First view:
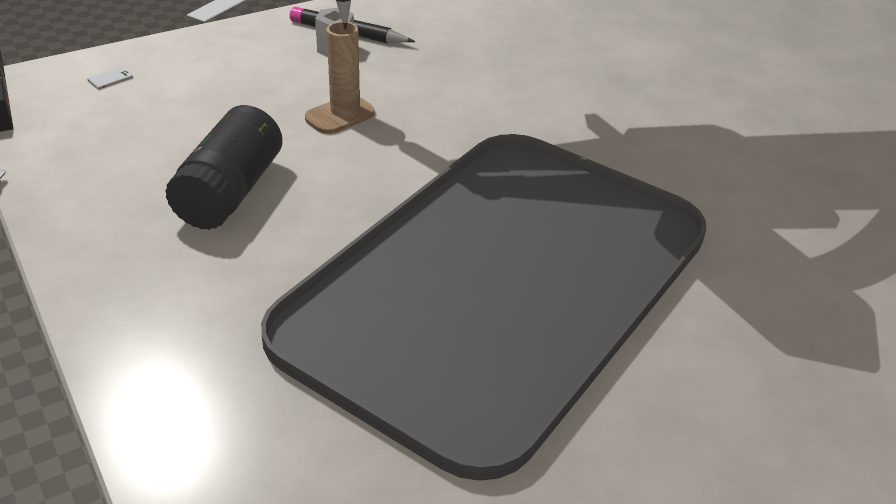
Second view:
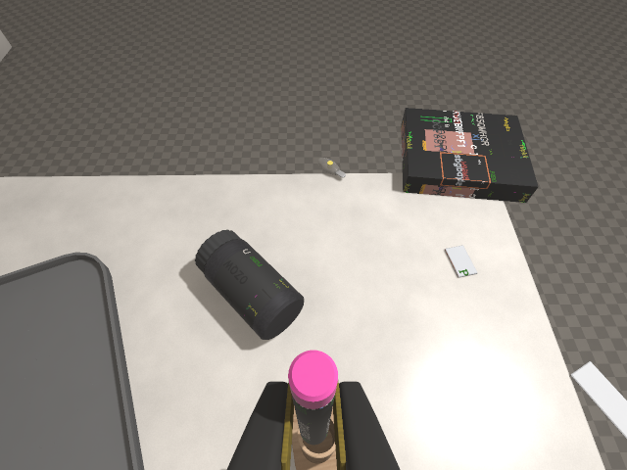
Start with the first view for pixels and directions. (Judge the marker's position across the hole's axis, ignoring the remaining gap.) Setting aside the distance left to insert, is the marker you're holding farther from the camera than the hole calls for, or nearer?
Nearer
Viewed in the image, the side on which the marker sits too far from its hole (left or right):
Right
